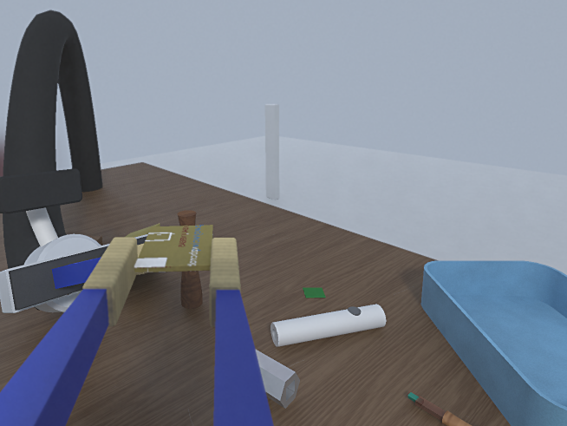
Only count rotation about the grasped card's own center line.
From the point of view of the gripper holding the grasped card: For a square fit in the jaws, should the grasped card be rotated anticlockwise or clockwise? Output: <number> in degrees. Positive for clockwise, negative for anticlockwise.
2
